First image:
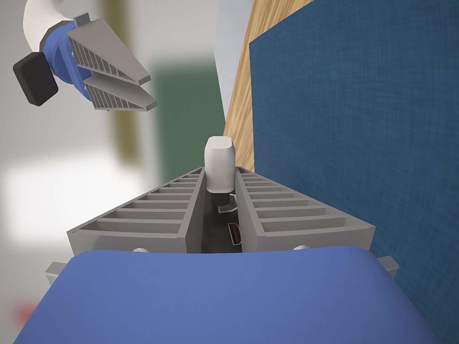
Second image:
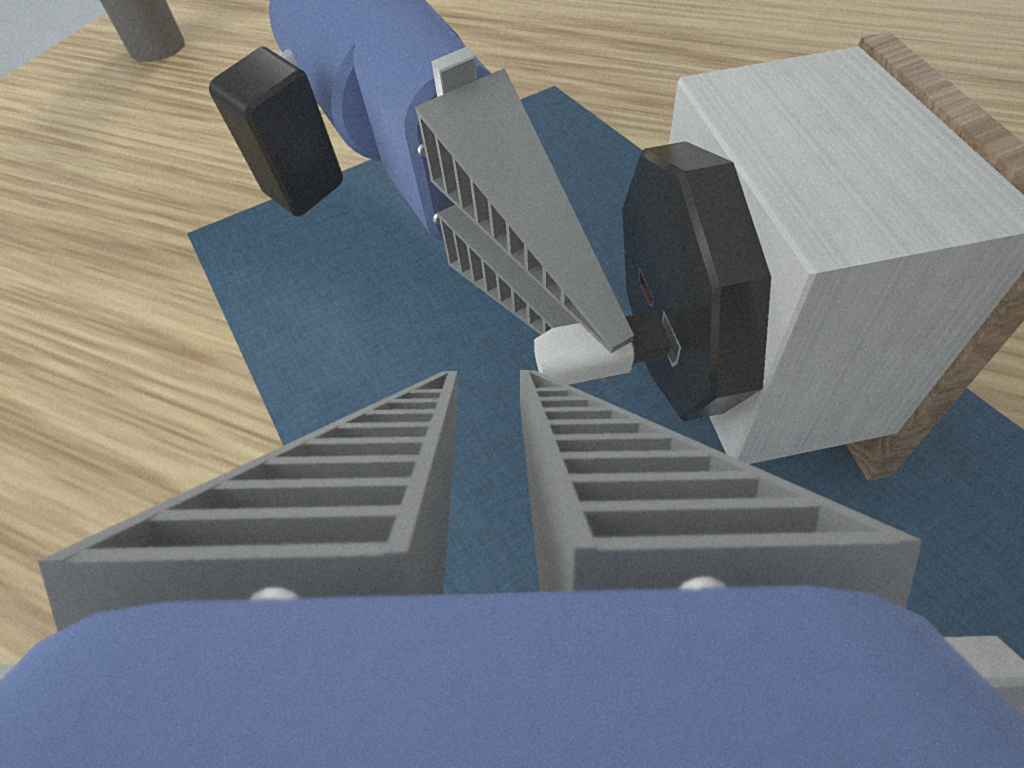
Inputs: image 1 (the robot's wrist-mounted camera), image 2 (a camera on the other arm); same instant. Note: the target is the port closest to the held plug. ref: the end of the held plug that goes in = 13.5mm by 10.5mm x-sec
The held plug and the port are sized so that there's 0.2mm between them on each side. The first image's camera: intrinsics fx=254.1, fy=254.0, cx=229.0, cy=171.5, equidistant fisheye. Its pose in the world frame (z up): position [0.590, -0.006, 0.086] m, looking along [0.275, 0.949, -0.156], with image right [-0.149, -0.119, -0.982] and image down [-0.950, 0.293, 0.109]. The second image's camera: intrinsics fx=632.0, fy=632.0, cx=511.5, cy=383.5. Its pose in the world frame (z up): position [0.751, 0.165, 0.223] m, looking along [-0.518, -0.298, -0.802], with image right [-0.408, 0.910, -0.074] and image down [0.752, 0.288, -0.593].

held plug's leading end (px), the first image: [220, 198]
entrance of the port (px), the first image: [227, 202]
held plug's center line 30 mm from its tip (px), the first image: [220, 157]
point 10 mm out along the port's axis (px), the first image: [227, 190]
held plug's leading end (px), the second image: [661, 336]
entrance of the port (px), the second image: [669, 341]
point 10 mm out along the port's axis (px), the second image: [639, 347]
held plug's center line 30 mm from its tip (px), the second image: [568, 355]
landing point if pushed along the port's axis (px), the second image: [671, 334]
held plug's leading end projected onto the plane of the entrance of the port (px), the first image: [220, 202]
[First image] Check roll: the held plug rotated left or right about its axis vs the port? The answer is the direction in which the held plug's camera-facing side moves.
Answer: left
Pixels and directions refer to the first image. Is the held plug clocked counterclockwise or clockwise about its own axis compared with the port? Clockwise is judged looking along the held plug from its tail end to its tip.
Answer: clockwise
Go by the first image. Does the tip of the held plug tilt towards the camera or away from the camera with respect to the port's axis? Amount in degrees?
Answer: 0°
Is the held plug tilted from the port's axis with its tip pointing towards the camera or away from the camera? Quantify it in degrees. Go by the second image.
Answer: 0°
